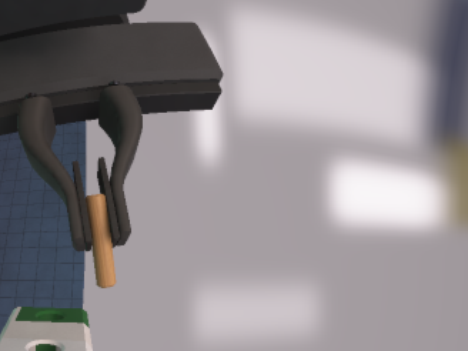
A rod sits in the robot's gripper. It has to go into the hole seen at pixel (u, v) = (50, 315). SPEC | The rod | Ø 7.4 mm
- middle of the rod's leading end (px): (106,285)
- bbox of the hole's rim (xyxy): [37, 311, 63, 319]
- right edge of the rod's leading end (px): (114,284)
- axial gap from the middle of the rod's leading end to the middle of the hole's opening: 2.4 mm
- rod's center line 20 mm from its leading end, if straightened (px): (108,231)
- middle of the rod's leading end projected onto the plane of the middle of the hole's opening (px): (106,292)
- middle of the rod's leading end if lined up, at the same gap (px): (51,307)

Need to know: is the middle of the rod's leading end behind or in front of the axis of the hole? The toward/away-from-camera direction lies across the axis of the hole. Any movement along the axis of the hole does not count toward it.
behind

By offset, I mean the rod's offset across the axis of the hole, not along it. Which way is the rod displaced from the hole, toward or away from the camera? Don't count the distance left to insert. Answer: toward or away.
away

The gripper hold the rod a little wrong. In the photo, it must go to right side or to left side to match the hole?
Left side

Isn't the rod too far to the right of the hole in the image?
Yes

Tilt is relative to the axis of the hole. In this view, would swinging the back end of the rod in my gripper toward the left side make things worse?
Yes
